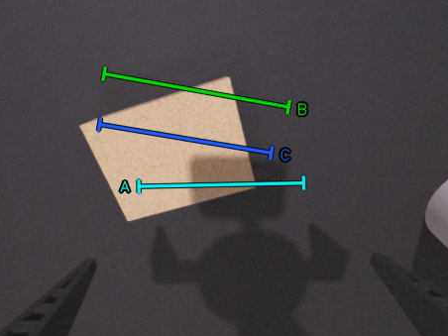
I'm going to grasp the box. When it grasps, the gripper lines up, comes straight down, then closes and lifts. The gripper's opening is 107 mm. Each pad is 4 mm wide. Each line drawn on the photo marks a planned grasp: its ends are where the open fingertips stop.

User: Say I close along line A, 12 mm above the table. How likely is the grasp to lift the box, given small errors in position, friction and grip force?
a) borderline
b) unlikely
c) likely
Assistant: b
